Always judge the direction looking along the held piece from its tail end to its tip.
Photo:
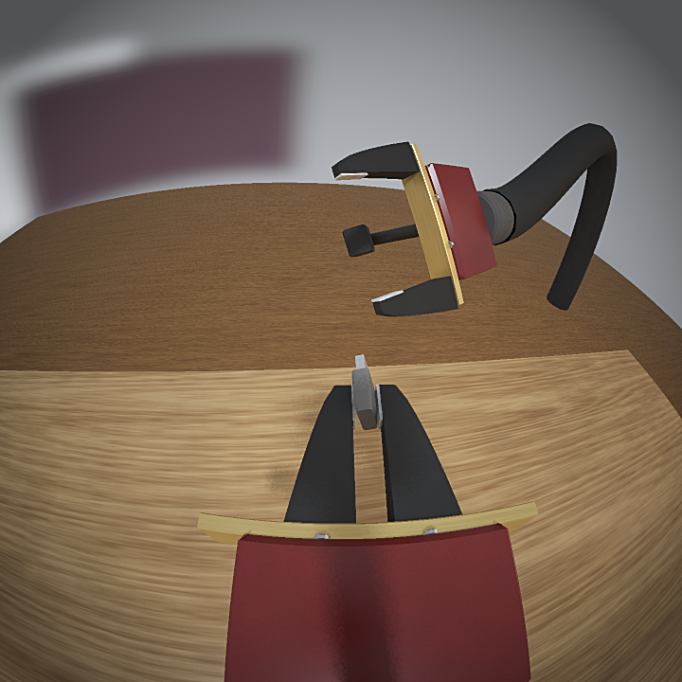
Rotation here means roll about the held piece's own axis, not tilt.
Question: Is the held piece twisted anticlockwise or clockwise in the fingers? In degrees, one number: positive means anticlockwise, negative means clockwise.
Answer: +15
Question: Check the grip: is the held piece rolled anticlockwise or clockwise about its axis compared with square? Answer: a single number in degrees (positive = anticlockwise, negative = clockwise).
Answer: +15
